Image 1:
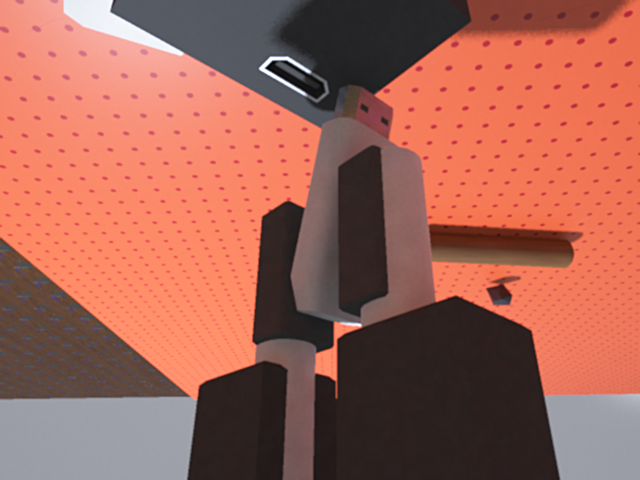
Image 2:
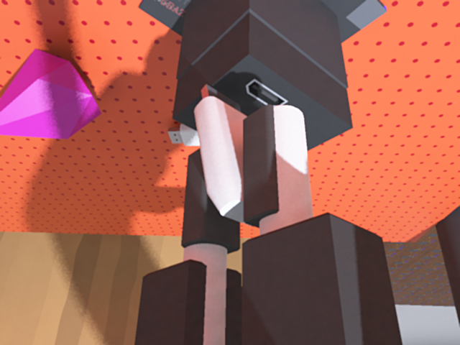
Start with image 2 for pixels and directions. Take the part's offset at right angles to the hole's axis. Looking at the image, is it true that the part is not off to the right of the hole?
Yes
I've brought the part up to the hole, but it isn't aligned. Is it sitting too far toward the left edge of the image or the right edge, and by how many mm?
The left edge, 15 mm
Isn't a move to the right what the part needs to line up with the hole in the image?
Yes
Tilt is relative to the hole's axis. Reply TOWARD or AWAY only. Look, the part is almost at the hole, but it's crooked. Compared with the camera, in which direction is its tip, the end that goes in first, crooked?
AWAY
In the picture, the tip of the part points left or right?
left
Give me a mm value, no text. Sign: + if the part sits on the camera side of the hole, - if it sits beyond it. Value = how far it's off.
2
